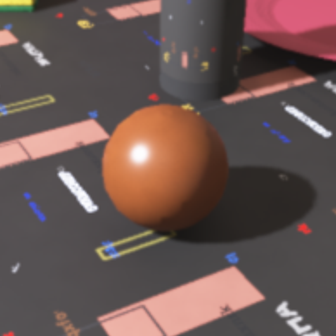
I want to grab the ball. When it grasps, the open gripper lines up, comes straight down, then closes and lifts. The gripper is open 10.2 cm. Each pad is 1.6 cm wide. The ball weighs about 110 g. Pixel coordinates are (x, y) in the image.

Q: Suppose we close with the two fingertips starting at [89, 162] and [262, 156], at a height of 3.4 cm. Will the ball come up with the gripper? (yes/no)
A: yes
